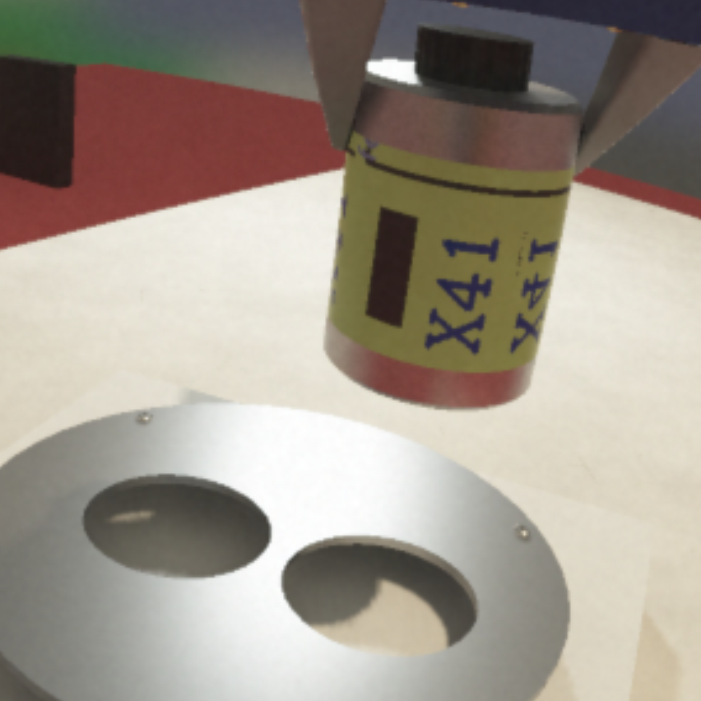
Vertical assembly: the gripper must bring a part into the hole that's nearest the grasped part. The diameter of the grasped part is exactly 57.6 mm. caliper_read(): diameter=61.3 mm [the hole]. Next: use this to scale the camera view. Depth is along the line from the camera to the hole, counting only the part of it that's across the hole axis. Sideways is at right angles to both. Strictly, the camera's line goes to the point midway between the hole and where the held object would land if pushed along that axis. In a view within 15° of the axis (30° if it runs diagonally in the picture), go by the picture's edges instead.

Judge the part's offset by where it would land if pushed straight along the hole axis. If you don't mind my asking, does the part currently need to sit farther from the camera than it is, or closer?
closer
